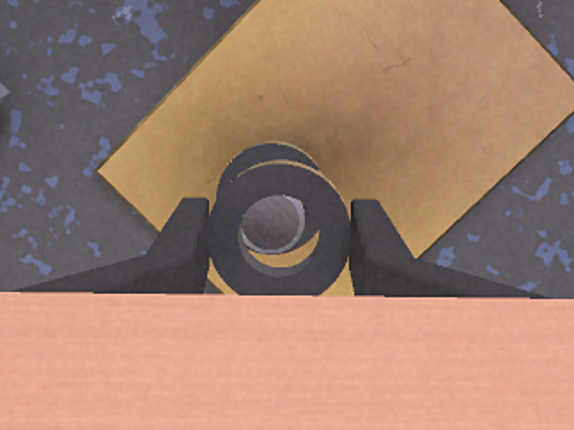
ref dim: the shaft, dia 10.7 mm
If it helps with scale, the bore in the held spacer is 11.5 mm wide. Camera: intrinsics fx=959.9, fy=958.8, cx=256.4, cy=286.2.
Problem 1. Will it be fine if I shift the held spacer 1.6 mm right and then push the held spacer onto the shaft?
Not yet. That move goes the wrong way. Shift the held spacer 1.6 mm left. Then slide it straight on.
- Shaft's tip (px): (270, 221)
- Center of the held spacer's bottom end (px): (280, 229)
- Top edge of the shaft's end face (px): (270, 192)
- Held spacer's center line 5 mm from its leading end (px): (279, 233)
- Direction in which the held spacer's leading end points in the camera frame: [0.05, -0.19, 0.98]
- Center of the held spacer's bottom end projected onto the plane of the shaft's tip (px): (280, 221)
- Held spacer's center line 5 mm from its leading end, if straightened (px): (280, 234)
